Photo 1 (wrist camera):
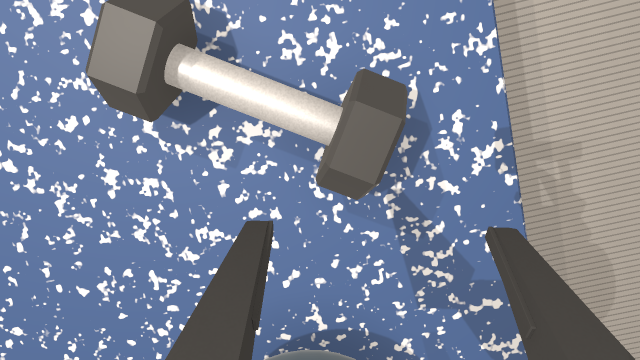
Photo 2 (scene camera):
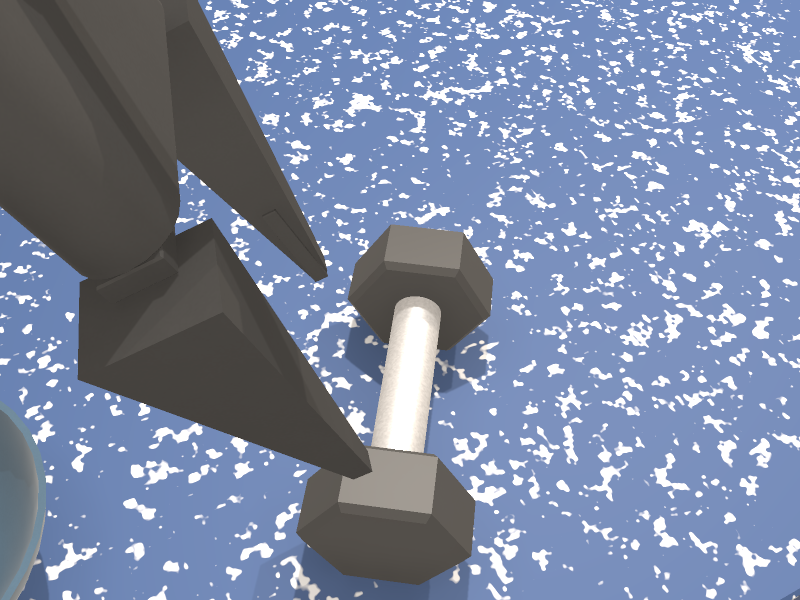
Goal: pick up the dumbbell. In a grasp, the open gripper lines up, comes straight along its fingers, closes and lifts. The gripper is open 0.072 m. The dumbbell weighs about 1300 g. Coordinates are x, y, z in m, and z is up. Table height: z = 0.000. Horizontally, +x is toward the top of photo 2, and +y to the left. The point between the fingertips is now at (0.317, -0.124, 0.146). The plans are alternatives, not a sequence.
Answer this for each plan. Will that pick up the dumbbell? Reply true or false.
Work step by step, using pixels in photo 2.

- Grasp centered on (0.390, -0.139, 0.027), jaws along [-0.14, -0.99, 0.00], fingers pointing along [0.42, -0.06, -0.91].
Open fingertips: (308, 378) and (455, 397)
Their height above the table: 0.027 m
Way in: clear.
The fingers overlap it by 0.020 m from their tips.
Width at the pads: 0.023 m
Once gripped, the pads press on it head-on.
Weight: about 1300 g
Center of mass: (406, 391)
The pads can hold that.
Answer: true

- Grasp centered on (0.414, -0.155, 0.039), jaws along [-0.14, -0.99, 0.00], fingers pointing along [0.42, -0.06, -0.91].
Open fingertips: (342, 323) and (487, 341)
Their height above the table: 0.039 m
Way in: clear.
The fingers overlap it by 0.006 m from their tips.
They meet a corner or a slope.
That's too steep for friction to hold.
Answer: false

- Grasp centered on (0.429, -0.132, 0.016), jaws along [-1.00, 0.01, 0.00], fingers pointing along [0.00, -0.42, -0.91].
Open fingertips: (366, 394) and (370, 286)
Their height above the table: 0.016 m
Way in: a finger hits the dumbbell at (358, 262).
Answer: false
